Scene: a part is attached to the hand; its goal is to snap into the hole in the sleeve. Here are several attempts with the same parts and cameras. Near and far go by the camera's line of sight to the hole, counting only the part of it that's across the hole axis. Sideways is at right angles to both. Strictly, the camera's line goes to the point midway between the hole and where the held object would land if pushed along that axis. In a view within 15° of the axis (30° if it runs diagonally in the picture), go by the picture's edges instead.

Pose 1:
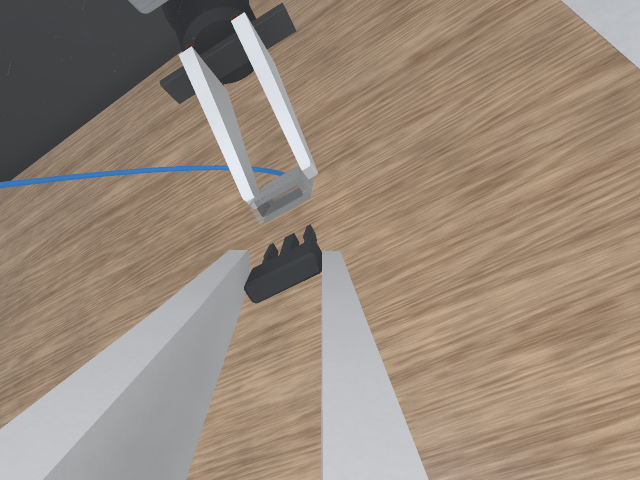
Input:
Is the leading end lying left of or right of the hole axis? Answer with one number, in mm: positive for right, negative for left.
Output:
8

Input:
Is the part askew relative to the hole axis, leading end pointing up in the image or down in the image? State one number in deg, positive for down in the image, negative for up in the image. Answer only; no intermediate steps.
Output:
0.1

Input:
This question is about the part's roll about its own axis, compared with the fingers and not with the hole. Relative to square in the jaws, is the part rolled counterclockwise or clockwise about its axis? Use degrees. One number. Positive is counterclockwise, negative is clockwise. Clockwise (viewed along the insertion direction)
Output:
28.1

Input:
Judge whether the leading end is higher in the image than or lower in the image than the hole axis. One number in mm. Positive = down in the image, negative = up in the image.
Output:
10

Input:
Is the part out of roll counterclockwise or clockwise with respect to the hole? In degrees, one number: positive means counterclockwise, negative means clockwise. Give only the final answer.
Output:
-1.5
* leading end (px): [292, 239]
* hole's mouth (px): [279, 201]
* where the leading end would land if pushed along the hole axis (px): [296, 221]
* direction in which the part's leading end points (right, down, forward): [0.00, -0.30, 0.95]

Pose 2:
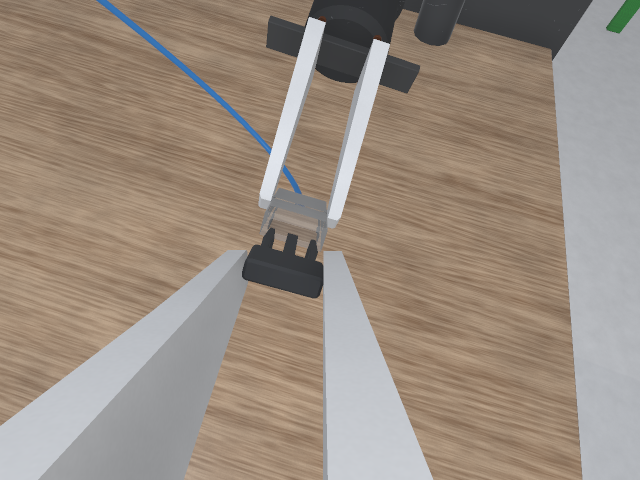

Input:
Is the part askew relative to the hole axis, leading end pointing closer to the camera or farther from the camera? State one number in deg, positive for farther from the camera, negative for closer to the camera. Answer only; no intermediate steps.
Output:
0.1

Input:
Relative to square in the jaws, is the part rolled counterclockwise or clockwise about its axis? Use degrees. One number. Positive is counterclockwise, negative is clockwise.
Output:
-16.2

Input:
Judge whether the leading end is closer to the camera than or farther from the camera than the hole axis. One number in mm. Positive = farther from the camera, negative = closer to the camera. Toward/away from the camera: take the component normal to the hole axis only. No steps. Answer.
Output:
0

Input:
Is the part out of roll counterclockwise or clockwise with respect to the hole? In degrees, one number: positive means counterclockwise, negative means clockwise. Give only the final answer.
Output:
0.0
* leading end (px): [291, 239]
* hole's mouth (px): [293, 231]
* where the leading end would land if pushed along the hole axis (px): [293, 231]
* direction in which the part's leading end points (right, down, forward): [0.00, -0.31, 0.95]

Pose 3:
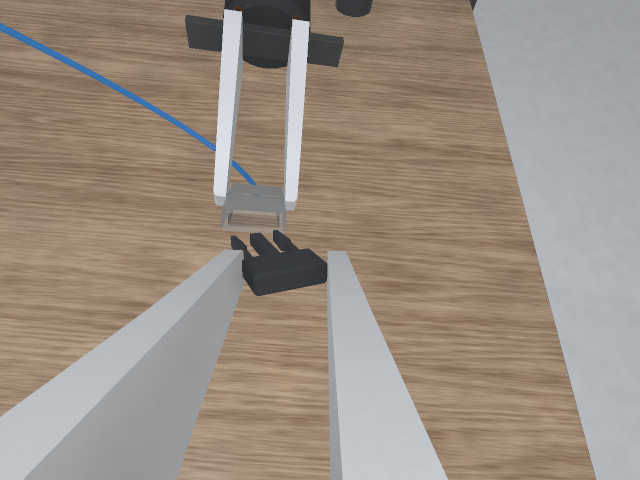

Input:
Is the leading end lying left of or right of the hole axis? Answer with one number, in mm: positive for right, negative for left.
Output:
1

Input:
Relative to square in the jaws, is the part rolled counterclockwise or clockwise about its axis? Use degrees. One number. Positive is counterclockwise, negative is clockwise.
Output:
-0.6

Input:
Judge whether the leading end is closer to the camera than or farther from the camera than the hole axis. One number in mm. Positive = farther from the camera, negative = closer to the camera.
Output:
2

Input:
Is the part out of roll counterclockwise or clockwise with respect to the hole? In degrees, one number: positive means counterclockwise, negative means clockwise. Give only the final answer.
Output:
5.5
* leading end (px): [254, 238]
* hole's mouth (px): [254, 220]
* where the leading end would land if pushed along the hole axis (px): [256, 224]
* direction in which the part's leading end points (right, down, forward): [-0.43, -0.32, 0.84]

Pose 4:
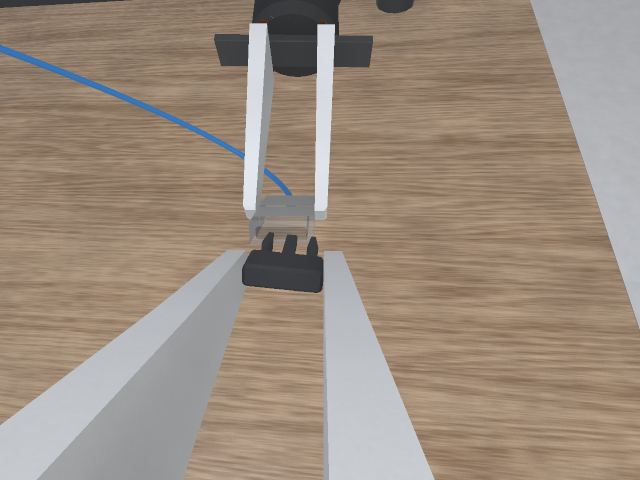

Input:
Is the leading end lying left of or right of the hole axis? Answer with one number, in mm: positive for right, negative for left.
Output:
5

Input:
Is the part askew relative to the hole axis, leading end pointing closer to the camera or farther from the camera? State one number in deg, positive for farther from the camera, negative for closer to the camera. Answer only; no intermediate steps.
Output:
0.6

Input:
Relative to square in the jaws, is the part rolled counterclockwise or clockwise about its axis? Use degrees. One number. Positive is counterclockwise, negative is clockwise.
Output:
-5.7

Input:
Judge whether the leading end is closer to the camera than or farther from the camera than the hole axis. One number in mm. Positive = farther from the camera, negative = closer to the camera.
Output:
-2

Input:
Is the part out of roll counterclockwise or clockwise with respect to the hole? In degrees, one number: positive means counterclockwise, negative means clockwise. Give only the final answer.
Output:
-5.7
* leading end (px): [292, 239]
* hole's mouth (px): [281, 233]
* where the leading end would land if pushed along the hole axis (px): [293, 232]
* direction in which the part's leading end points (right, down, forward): [0.00, -0.30, 0.96]

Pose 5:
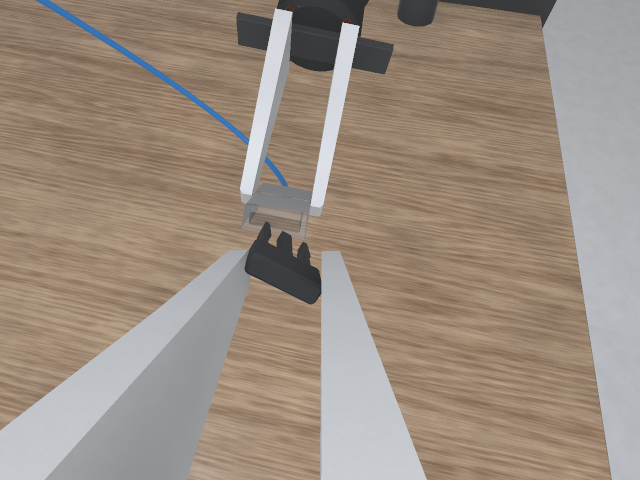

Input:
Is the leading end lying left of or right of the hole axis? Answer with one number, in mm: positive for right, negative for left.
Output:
6

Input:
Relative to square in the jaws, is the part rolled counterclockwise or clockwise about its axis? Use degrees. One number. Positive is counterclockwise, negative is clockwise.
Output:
-30.9

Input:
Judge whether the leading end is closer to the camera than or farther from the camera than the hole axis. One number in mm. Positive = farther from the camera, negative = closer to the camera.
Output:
1

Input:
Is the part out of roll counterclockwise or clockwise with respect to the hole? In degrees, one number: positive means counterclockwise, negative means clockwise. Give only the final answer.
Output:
-20.8
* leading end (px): [284, 237]
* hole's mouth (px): [275, 222]
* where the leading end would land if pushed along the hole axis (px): [286, 228]
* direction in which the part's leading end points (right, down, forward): [-0.09, -0.33, 0.94]

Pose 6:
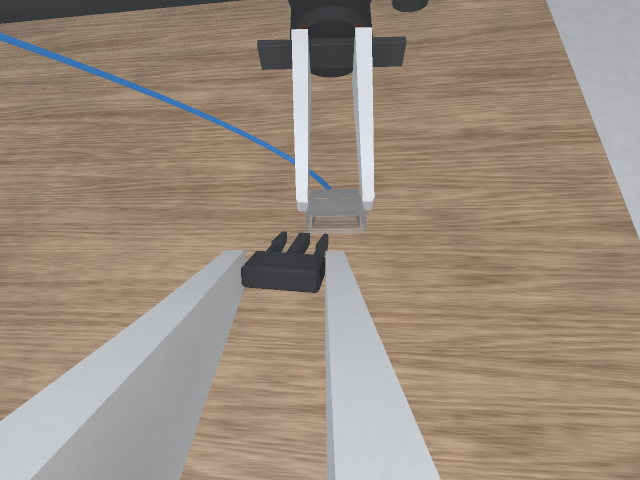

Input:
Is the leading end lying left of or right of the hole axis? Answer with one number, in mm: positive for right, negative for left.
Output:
-14

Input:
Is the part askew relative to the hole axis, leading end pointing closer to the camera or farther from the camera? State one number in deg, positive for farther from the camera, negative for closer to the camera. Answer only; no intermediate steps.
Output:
-1.6

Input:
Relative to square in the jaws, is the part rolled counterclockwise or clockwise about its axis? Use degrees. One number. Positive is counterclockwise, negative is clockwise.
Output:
0.1

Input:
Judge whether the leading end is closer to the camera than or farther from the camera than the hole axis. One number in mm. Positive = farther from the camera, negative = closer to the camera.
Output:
0

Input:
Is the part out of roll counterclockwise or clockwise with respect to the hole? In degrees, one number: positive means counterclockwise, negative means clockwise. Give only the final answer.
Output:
-1.8
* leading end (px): [304, 237]
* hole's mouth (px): [336, 222]
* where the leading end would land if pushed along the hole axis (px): [308, 220]
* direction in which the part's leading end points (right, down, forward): [0.16, -0.32, 0.93]

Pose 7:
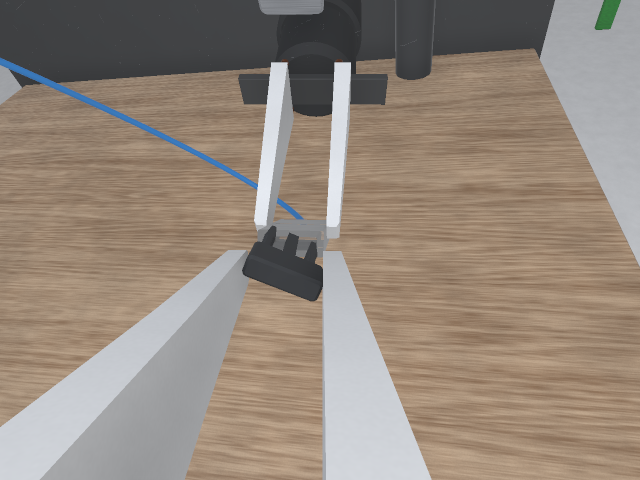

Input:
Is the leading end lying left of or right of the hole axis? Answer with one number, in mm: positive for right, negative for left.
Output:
1

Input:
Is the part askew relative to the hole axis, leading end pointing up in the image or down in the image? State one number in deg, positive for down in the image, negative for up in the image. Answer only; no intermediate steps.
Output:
-10.3

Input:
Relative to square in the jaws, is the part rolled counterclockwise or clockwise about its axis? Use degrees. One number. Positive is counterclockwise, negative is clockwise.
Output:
-22.6

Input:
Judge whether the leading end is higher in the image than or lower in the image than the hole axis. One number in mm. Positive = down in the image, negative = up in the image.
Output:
-3

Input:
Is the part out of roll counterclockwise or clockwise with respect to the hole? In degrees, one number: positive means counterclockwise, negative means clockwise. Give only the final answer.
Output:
-22.6
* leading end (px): [292, 239]
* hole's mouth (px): [290, 243]
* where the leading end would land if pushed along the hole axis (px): [293, 237]
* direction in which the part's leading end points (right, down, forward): [0.00, -0.31, 0.95]

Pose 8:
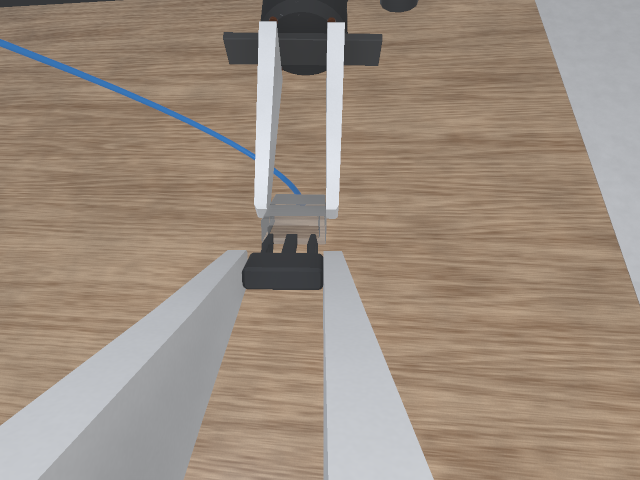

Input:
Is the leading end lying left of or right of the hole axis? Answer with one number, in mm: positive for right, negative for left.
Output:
0

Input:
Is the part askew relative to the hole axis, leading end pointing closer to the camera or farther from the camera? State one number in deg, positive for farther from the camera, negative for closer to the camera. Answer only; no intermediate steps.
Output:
0.0

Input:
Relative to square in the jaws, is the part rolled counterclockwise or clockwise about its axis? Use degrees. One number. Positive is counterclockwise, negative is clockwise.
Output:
0.0

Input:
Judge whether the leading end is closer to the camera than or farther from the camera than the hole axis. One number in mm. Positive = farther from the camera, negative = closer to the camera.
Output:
0

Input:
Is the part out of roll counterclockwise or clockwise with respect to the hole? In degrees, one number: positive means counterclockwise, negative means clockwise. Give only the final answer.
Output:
0.0
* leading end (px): [292, 239]
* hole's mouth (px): [293, 231]
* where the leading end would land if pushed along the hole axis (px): [293, 231]
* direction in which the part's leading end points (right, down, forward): [0.00, -0.31, 0.95]
